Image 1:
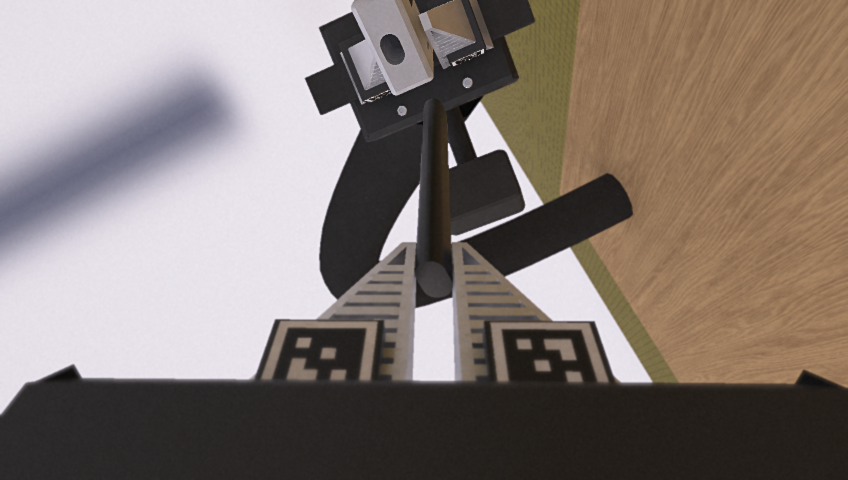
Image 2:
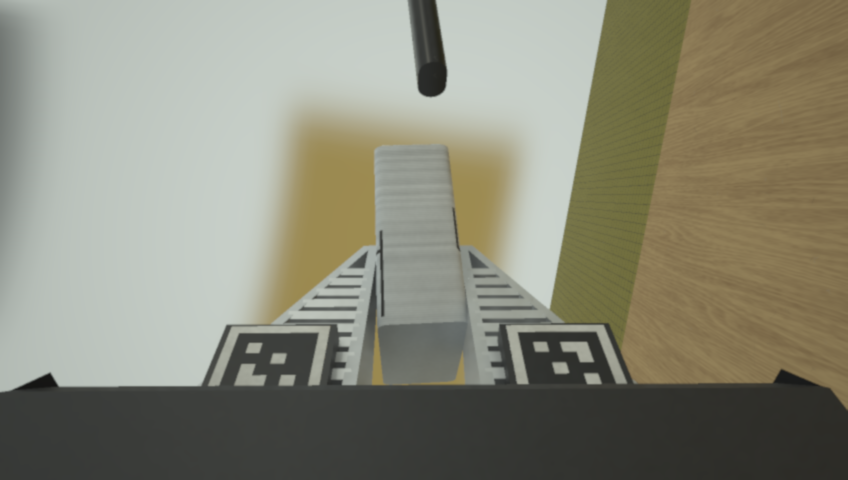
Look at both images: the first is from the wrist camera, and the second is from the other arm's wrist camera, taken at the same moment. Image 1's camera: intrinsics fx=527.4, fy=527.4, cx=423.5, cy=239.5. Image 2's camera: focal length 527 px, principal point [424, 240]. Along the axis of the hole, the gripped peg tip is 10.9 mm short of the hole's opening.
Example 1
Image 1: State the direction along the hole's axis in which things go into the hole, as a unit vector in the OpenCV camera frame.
[0.01, -0.56, 0.83]
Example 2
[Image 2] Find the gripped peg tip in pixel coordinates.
[432, 80]
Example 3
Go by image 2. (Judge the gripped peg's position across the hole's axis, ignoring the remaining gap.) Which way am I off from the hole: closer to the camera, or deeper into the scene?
Closer to the camera.
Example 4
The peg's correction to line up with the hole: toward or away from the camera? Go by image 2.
Away
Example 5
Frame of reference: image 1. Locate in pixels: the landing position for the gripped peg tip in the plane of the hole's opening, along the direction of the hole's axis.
[435, 101]
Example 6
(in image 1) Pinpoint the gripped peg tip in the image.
[435, 112]
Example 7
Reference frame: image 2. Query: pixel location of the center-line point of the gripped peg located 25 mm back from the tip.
[422, 9]
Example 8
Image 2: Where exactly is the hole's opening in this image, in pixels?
[406, 183]
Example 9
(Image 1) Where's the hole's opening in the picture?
[392, 49]
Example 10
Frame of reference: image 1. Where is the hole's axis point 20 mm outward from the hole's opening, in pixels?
[388, 67]
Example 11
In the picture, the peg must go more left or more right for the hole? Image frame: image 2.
More left
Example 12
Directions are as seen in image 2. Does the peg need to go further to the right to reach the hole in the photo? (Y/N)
N
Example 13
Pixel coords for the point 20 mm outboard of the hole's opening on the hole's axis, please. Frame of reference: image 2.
[403, 124]
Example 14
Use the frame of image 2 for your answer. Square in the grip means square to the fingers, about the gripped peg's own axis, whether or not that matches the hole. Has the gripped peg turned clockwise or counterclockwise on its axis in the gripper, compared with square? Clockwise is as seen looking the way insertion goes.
Counterclockwise
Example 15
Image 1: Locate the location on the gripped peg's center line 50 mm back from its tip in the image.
[434, 186]
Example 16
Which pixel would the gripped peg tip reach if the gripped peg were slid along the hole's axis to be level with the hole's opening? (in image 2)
[436, 115]
